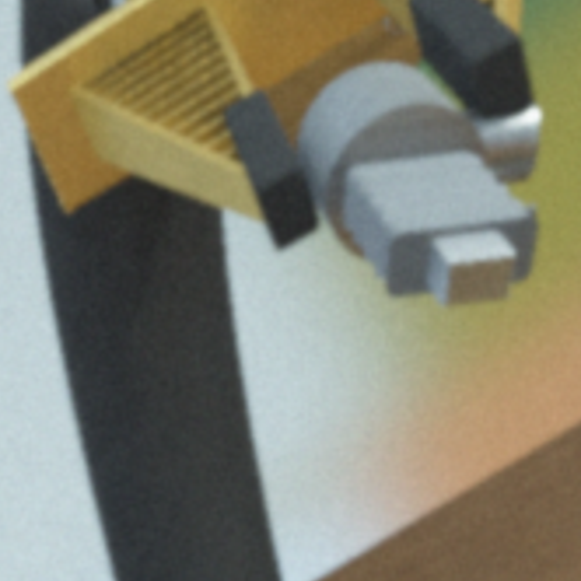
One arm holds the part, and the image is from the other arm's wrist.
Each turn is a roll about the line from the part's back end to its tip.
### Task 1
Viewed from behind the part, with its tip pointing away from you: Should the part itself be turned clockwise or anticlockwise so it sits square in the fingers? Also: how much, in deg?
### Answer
clockwise, 22°
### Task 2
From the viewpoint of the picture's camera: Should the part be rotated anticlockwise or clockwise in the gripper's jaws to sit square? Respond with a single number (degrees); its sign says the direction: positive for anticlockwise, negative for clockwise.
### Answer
22
